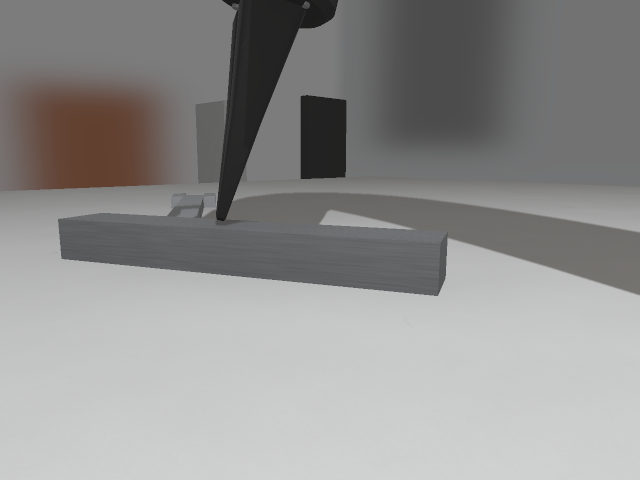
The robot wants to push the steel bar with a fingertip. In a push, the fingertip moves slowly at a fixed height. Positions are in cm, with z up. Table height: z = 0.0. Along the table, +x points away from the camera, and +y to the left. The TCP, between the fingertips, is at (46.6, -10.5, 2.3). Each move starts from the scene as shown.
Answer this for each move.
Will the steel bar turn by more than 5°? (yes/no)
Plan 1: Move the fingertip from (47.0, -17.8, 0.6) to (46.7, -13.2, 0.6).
yes
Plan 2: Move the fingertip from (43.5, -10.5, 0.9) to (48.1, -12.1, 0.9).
yes
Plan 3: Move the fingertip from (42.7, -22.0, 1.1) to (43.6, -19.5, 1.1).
no
